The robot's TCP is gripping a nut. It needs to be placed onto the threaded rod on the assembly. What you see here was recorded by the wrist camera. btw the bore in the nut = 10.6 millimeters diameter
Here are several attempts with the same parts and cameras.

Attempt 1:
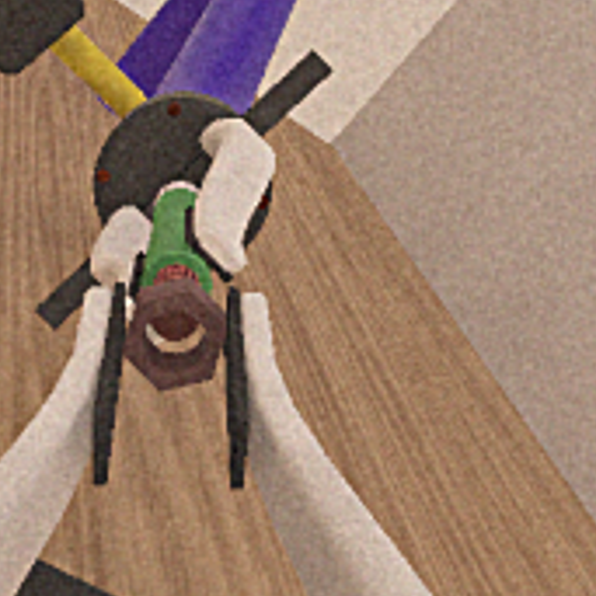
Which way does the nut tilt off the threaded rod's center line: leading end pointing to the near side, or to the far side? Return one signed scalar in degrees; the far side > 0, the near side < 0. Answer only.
0
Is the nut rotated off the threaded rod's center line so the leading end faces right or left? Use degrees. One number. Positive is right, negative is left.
0
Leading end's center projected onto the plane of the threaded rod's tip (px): (175, 316)

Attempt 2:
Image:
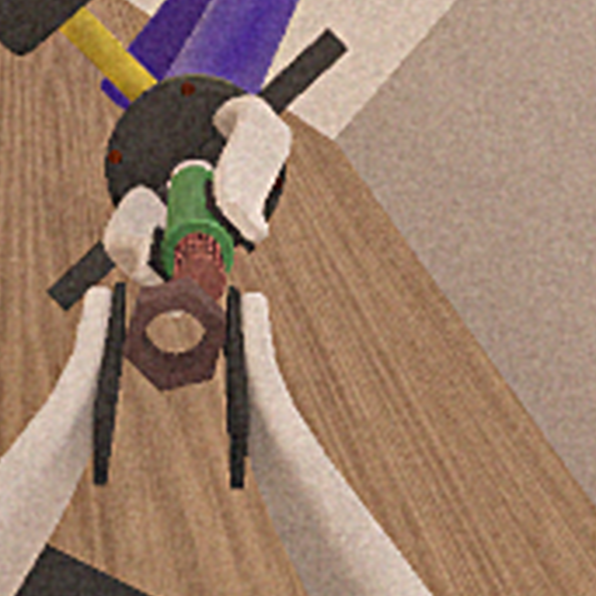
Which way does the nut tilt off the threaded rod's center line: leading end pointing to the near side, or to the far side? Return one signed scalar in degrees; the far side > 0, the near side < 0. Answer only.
0
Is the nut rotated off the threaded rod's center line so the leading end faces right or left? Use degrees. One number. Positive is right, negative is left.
0
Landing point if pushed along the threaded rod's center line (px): (175, 321)

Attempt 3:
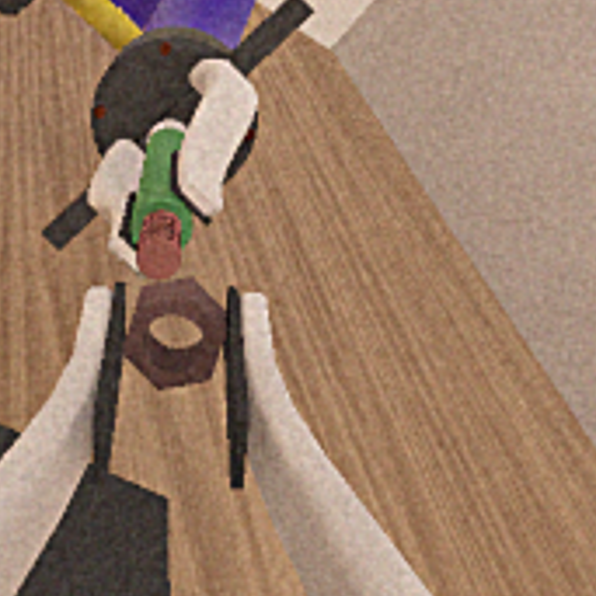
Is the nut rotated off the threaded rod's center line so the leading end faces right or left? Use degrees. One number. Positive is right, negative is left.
4
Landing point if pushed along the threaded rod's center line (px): (179, 258)

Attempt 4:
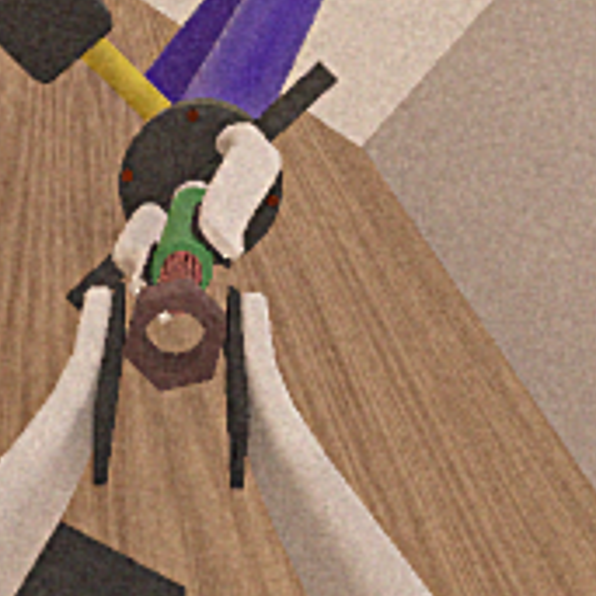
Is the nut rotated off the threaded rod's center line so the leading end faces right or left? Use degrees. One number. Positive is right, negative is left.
-3
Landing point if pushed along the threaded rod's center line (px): (184, 276)

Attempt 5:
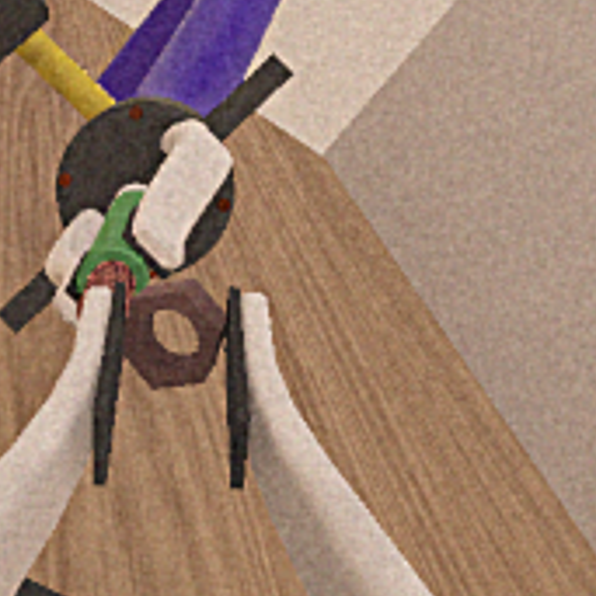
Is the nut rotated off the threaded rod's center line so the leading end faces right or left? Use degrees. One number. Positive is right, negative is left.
15
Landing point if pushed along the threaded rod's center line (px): (181, 315)

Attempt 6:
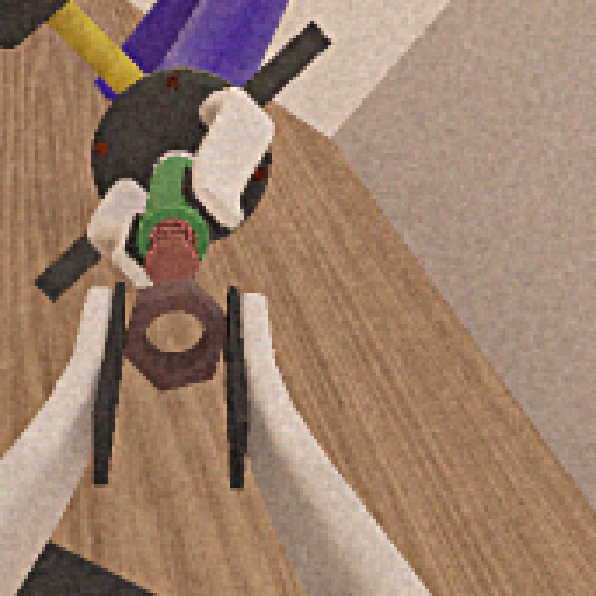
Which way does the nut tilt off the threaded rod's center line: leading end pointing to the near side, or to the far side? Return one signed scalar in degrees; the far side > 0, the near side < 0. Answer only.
-1
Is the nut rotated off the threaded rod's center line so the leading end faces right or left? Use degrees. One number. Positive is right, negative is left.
-3
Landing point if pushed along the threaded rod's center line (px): (174, 315)

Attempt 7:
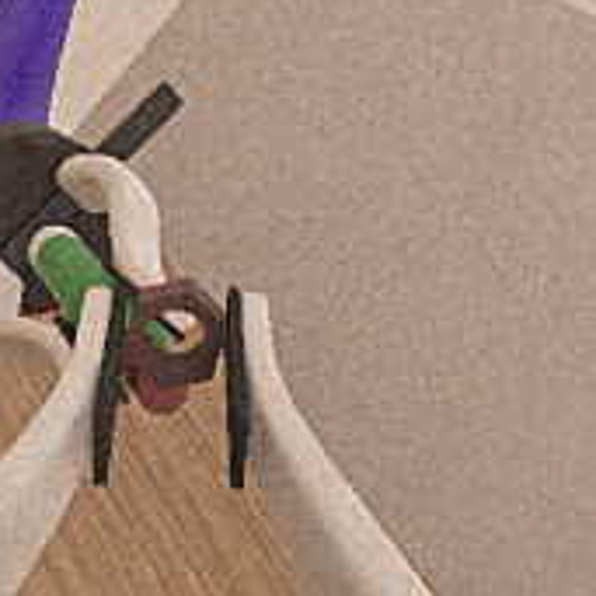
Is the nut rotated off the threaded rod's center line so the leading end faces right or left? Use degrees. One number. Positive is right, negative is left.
21
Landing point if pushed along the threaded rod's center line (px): (169, 318)

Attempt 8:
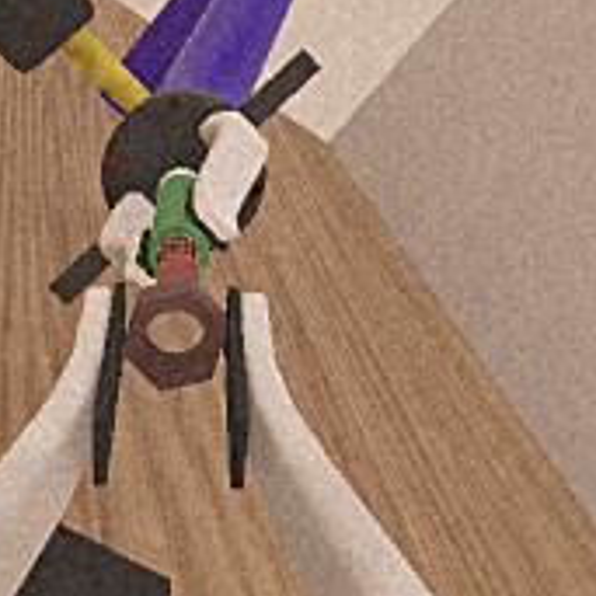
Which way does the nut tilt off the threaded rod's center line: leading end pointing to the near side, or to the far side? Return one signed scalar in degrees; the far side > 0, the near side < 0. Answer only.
0
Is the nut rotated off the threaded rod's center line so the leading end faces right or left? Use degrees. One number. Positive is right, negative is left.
0
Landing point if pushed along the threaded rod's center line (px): (177, 276)
